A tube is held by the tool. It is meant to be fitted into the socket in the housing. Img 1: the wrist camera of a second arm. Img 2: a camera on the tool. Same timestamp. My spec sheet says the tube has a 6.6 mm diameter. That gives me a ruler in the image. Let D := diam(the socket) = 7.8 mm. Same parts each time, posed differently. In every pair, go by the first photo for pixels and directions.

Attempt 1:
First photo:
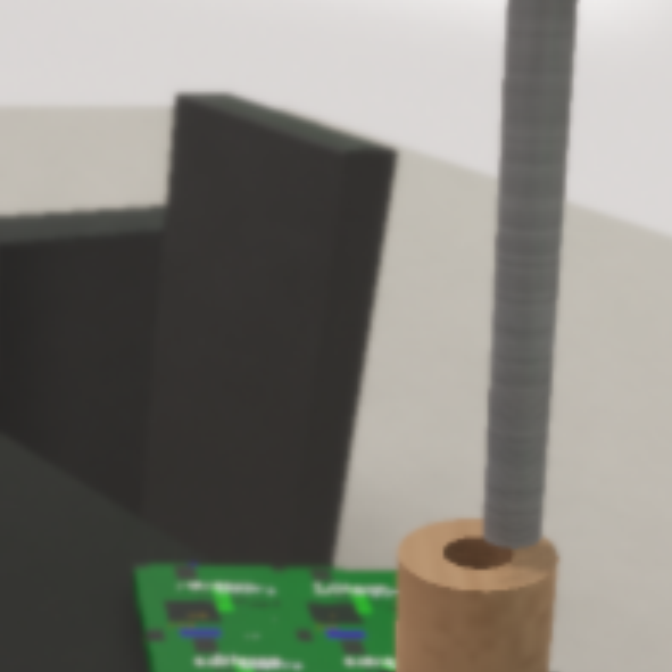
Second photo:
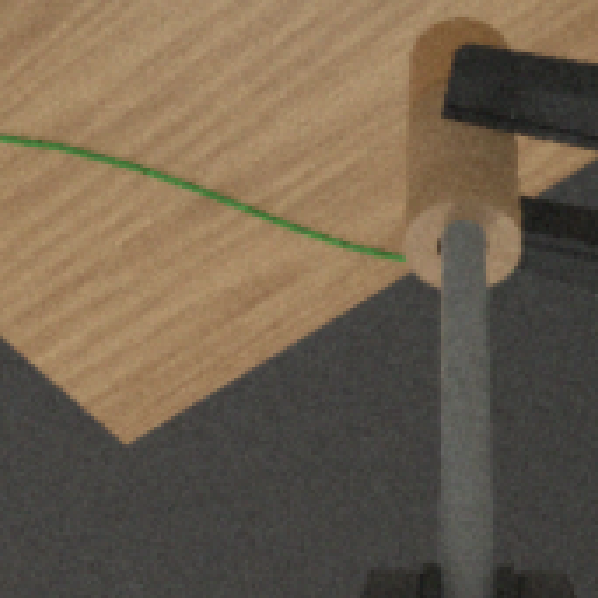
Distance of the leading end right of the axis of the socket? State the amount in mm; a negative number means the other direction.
4
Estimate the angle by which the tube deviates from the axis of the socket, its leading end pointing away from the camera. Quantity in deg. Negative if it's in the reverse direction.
0.1
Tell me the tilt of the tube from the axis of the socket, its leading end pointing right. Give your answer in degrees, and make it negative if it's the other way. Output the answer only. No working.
0.4
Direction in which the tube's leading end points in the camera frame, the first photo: [-0.01, 0.86, 0.50]

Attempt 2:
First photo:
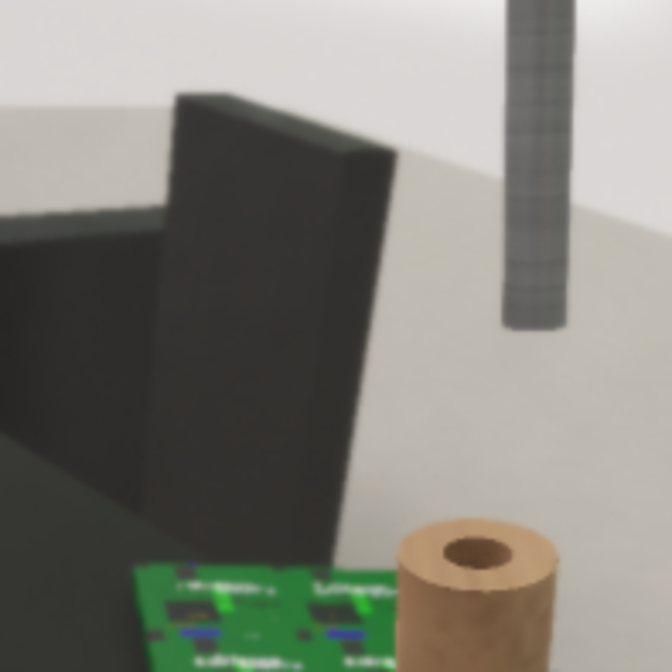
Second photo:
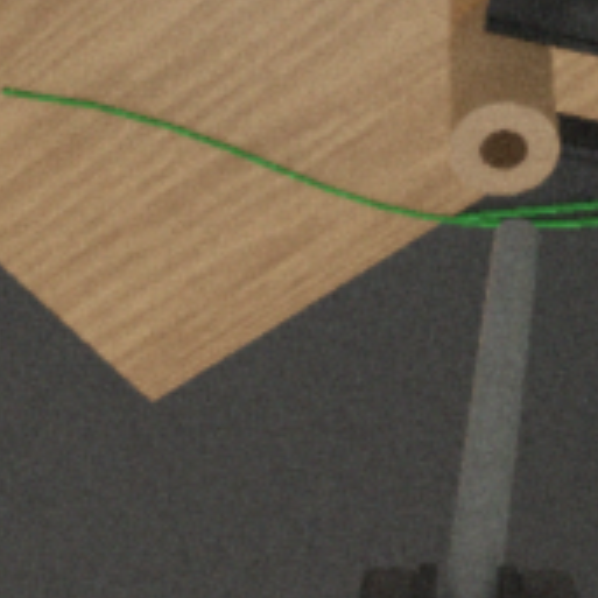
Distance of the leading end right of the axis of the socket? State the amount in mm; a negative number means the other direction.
4
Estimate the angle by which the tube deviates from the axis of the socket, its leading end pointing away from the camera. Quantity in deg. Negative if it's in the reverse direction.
-6.2
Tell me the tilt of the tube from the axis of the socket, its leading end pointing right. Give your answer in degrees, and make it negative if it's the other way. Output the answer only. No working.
2.7
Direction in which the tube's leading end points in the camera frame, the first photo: [0.02, 0.92, 0.40]

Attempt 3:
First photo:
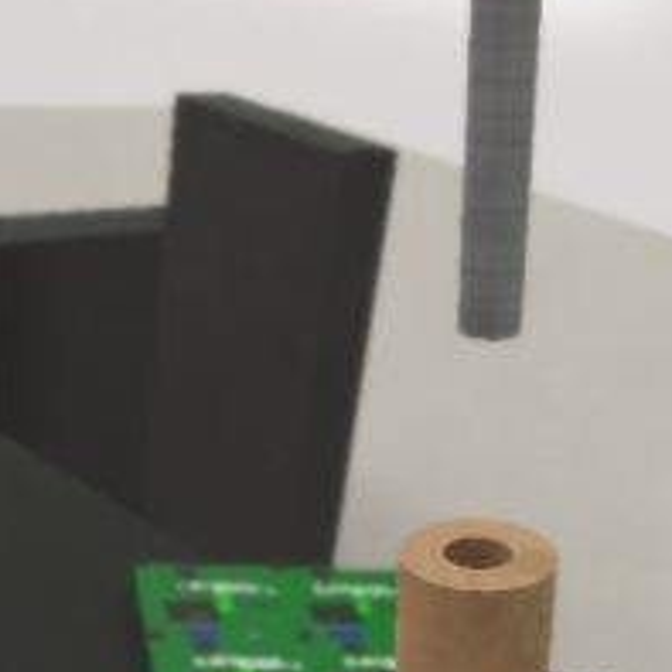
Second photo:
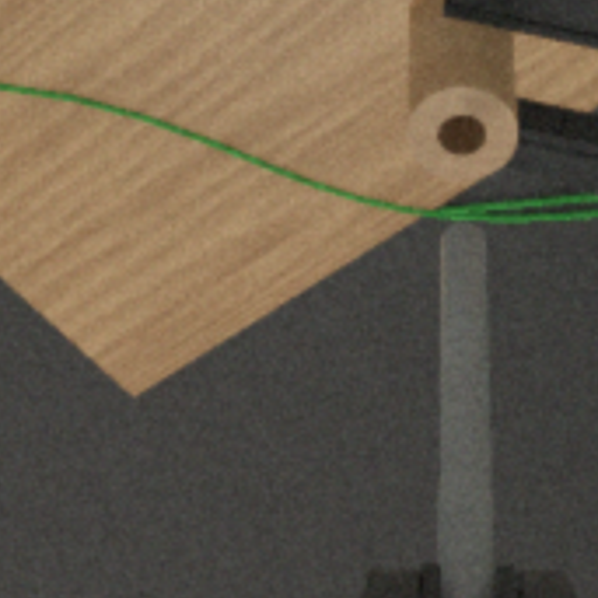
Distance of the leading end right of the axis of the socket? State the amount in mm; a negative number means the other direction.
0
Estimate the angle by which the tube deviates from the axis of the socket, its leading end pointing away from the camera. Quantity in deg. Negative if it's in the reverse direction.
0.0
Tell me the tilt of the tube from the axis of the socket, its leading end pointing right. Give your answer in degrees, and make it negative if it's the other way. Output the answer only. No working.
0.0
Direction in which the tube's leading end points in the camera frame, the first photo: [-0.02, 0.86, 0.50]

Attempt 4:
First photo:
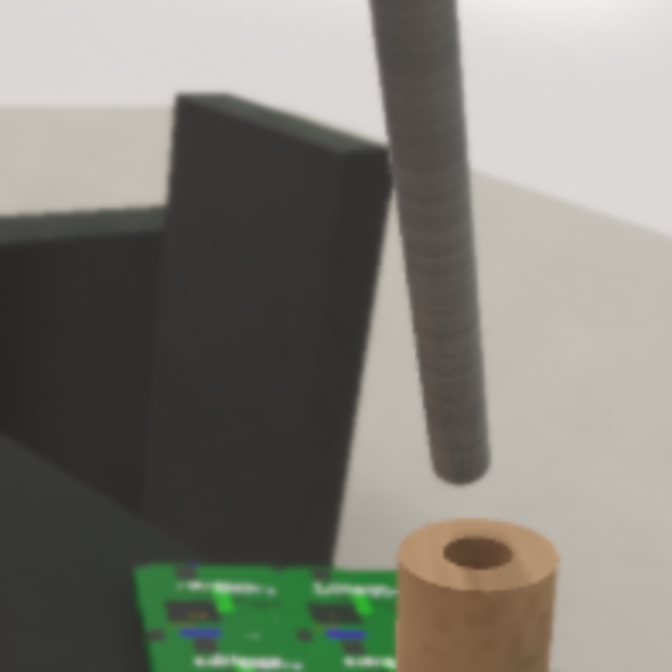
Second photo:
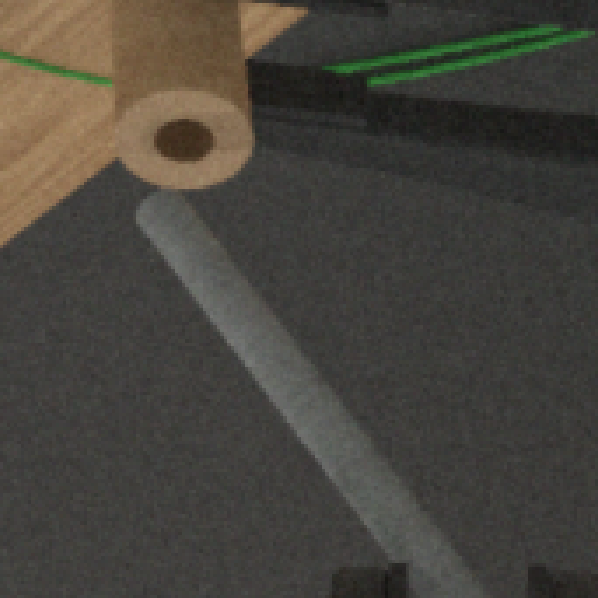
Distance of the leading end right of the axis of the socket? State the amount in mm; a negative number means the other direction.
-2
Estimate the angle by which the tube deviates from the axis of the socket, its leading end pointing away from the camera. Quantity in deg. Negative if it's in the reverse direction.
31.1
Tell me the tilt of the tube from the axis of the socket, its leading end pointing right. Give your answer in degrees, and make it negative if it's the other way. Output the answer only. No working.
4.8
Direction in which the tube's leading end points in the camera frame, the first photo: [0.10, 0.48, 0.87]

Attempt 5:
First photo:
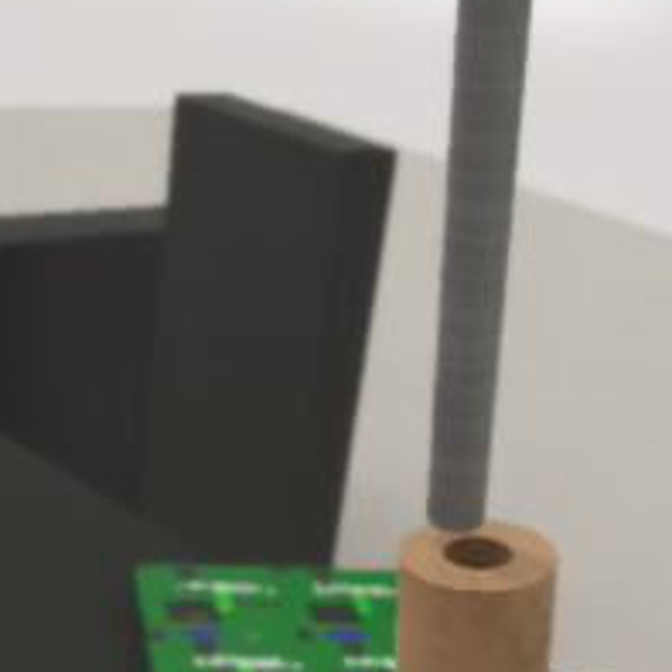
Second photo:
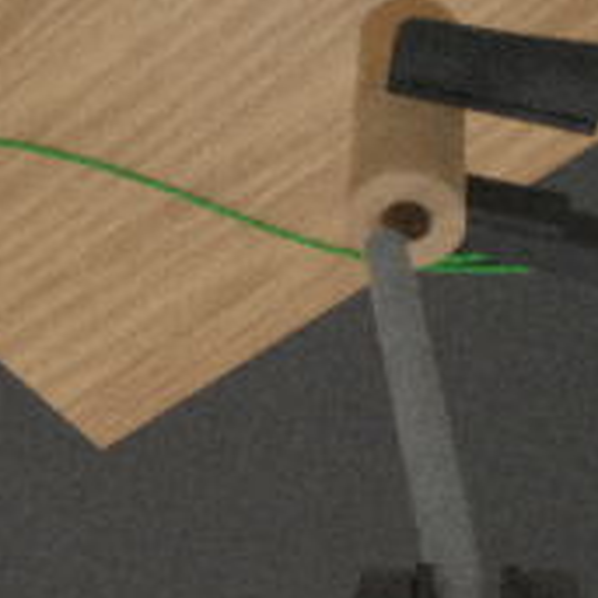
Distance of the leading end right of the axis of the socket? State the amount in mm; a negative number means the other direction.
-3
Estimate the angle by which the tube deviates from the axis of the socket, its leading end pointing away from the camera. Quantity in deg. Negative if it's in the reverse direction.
9.5
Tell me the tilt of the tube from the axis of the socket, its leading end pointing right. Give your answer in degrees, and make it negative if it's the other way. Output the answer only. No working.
-1.7
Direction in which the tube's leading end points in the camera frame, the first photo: [-0.04, 0.77, 0.64]
